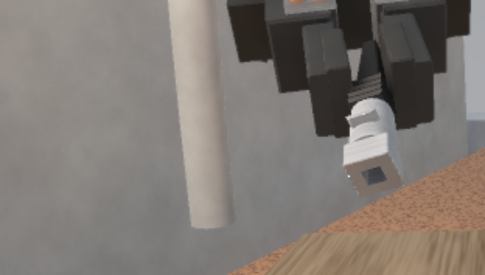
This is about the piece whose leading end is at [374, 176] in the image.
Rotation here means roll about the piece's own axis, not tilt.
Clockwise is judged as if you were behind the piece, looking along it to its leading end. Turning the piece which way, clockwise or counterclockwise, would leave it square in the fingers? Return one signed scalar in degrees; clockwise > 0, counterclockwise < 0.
-17

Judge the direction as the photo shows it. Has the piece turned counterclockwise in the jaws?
yes

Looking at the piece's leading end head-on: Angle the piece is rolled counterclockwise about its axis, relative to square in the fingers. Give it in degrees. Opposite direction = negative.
17
